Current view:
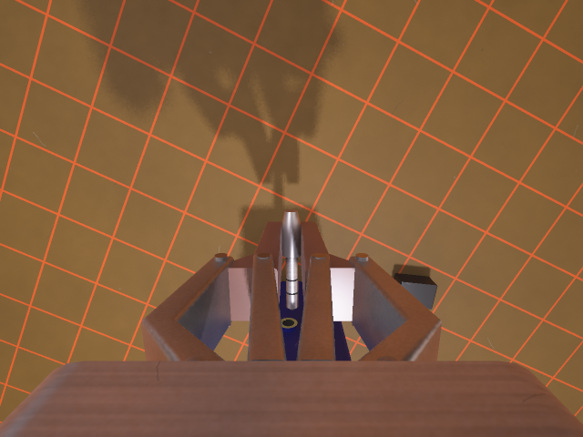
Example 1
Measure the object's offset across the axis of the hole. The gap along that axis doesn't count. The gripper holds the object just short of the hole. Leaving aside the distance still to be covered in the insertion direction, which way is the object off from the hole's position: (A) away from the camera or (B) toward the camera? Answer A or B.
B
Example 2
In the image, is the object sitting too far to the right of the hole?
Yes
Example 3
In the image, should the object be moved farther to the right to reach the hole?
No
